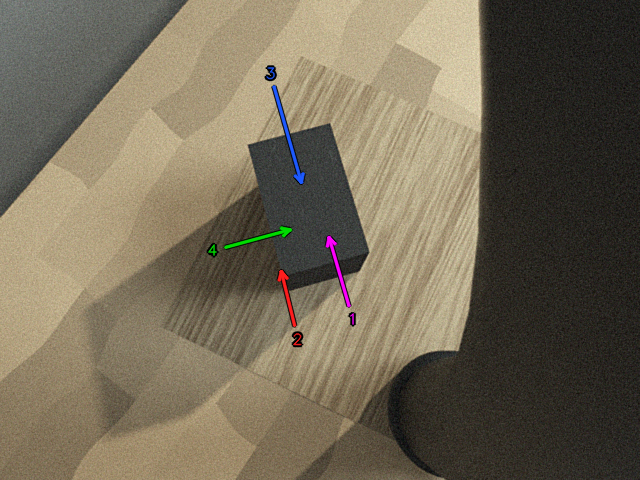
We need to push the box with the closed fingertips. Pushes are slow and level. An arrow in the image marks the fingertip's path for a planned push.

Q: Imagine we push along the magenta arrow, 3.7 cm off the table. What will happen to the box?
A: It slides, and turns counterclockwise by about 10° (seen from above).
